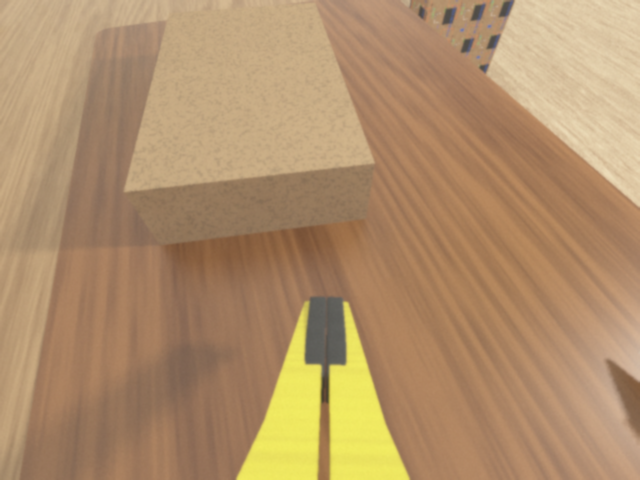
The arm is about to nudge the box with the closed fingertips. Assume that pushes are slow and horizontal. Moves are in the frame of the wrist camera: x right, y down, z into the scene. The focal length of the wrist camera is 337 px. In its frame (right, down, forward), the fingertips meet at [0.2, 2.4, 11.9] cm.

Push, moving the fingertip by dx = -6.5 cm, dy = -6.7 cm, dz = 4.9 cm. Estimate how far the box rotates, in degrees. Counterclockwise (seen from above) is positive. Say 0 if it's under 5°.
-14

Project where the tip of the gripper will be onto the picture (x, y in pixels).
[193, 152]
